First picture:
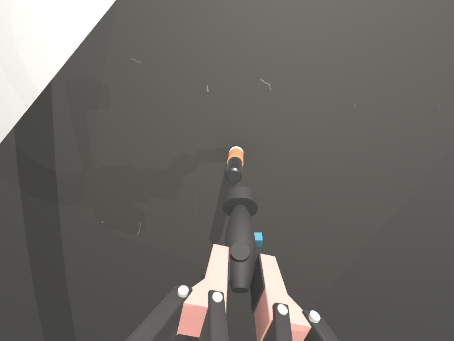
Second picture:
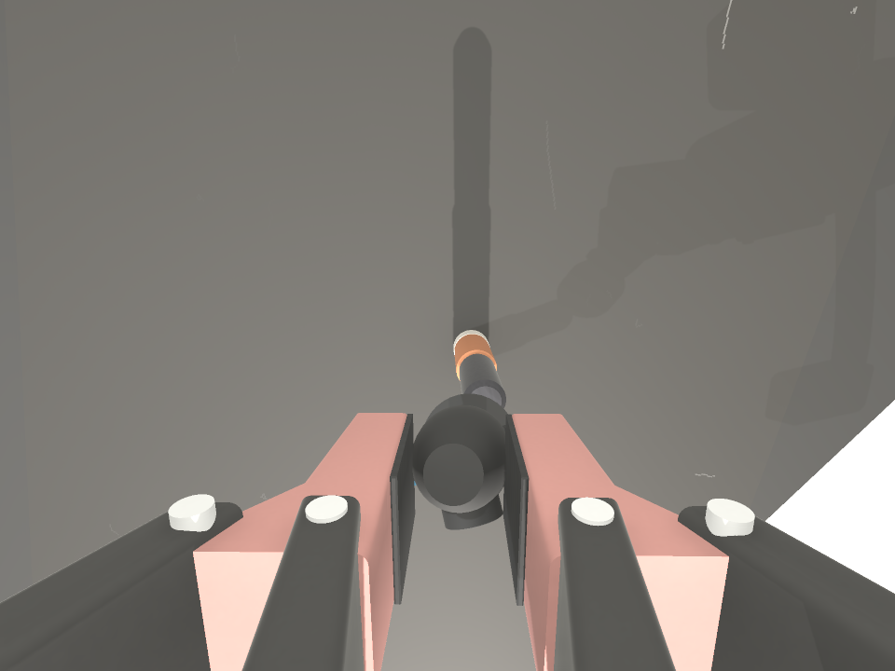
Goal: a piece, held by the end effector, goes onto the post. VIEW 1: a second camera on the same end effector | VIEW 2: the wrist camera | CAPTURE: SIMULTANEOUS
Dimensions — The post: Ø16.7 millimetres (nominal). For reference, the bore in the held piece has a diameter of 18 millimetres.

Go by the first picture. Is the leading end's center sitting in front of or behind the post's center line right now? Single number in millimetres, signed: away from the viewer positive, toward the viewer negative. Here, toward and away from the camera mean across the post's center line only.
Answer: 3.3
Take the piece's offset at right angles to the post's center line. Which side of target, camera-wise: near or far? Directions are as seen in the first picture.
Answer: Far.
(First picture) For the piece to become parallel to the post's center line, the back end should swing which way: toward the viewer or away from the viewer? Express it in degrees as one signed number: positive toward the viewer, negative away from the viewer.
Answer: 22
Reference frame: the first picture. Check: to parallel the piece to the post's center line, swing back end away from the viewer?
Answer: no
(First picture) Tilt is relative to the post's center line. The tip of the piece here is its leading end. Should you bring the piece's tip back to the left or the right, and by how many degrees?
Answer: The right, 2°
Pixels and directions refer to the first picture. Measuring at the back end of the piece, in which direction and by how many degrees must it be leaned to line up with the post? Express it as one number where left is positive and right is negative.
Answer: +2°
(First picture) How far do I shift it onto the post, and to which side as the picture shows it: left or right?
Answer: 7.2 mm to the left
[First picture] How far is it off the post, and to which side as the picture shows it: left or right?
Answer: 7.2 mm to the right
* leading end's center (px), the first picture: [240, 197]
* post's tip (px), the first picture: [233, 176]
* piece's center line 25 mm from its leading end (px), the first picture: [240, 224]
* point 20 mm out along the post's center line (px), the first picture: [232, 185]
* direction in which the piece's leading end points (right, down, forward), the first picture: [0.05, -0.68, 0.73]
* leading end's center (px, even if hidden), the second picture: [470, 438]
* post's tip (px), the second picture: [485, 402]
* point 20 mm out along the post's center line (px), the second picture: [490, 424]
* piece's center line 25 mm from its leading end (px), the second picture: [466, 446]
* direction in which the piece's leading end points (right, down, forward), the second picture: [0.08, 0.13, 0.99]
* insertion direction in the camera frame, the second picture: [-0.03, -0.24, 0.97]
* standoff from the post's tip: 34.2 mm
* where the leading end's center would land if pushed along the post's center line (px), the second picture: [464, 397]
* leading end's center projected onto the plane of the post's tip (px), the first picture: [240, 180]
